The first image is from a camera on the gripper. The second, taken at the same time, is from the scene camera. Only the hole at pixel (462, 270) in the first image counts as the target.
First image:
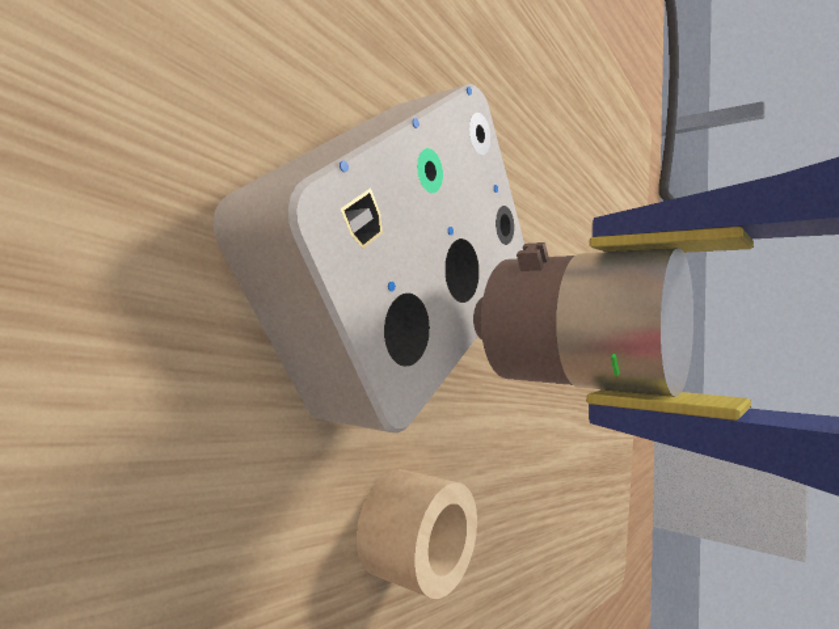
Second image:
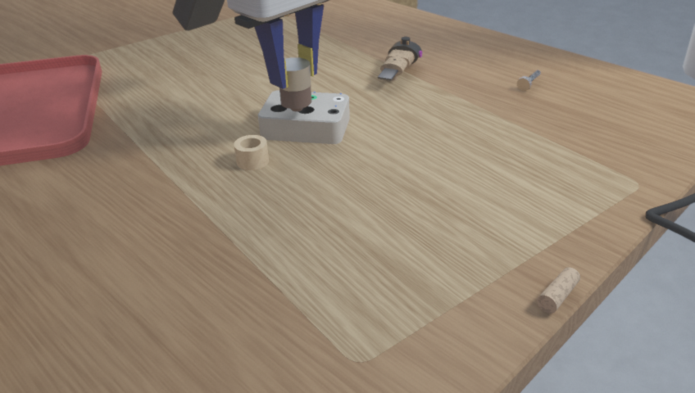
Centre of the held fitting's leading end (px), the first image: [484, 318]
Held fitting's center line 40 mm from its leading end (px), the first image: [667, 322]
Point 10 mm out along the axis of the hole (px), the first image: [499, 269]
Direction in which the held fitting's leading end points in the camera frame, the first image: [-0.80, -0.01, 0.60]
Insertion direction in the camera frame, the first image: [-0.80, -0.01, 0.60]
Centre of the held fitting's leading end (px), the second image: [296, 109]
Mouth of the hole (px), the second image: [306, 109]
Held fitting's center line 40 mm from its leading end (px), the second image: [293, 66]
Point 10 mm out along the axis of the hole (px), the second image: [305, 99]
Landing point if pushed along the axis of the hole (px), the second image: [297, 114]
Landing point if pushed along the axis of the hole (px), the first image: [463, 318]
